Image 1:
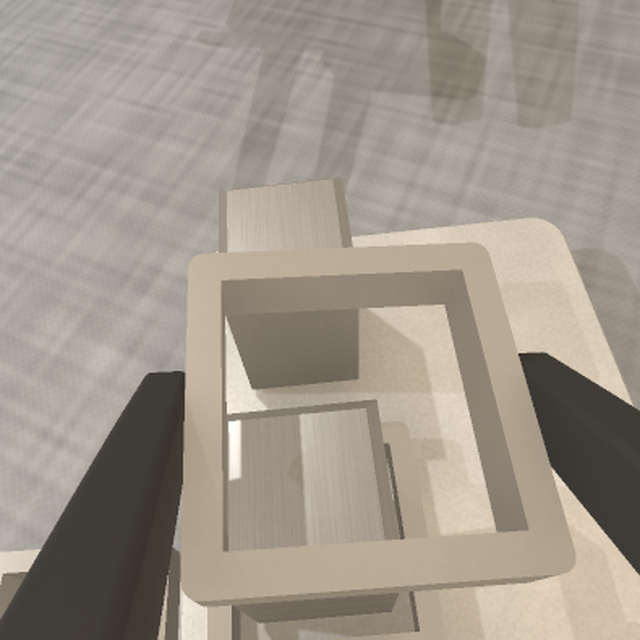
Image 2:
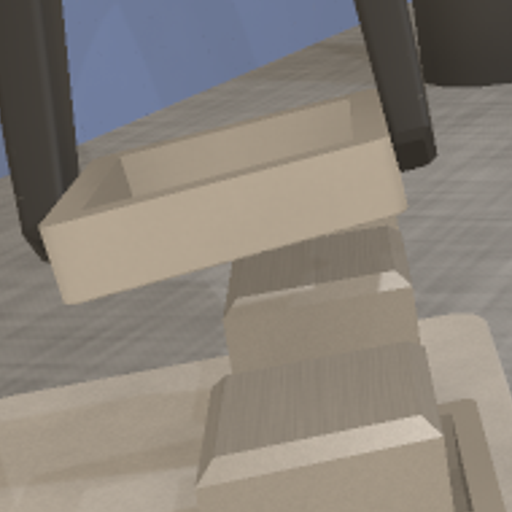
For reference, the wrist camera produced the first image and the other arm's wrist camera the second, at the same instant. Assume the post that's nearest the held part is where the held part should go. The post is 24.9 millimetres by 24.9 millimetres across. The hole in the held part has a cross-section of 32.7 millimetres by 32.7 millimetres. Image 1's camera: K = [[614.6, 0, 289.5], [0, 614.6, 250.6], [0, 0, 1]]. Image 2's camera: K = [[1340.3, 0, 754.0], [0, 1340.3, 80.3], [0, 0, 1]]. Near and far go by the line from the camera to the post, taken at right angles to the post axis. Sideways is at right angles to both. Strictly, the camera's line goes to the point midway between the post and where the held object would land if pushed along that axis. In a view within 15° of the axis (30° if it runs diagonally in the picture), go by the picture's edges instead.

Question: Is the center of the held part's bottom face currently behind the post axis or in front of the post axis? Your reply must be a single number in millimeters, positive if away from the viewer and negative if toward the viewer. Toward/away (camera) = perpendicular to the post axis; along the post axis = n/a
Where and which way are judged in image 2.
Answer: -5.1

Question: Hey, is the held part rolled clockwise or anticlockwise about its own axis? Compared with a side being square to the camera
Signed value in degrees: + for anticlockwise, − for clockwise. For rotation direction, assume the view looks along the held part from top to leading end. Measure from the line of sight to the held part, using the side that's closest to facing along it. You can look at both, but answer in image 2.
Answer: -7

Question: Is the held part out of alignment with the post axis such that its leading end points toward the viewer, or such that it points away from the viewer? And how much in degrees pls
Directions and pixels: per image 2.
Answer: 4° toward

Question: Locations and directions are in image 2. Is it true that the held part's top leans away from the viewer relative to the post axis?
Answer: Yes

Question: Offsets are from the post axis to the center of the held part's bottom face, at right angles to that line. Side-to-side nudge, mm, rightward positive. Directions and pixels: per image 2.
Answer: 7.8 mm

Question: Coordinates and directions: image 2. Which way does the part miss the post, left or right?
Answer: left

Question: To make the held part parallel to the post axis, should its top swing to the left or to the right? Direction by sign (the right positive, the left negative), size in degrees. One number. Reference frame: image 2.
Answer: +7

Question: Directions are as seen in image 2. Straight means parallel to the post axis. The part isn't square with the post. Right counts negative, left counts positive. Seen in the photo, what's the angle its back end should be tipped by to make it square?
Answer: -7°
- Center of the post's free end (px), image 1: (302, 486)
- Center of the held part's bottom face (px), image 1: (349, 418)
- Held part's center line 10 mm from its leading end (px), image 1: (358, 392)
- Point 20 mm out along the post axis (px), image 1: (289, 439)
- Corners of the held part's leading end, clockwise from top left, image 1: (195, 290), (466, 278), (544, 581), (190, 608)
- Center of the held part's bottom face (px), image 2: (250, 218)
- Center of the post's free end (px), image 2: (316, 259)
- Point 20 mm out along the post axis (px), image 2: (295, 126)
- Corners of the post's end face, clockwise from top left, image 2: (243, 249), (387, 225), (395, 270), (236, 298)
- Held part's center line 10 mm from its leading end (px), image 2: (229, 149)
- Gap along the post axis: 9.4 mm
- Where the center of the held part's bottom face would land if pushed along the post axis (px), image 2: (261, 282)
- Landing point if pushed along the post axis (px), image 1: (350, 441)

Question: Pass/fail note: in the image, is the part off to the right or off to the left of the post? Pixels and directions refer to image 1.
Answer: Off to the right
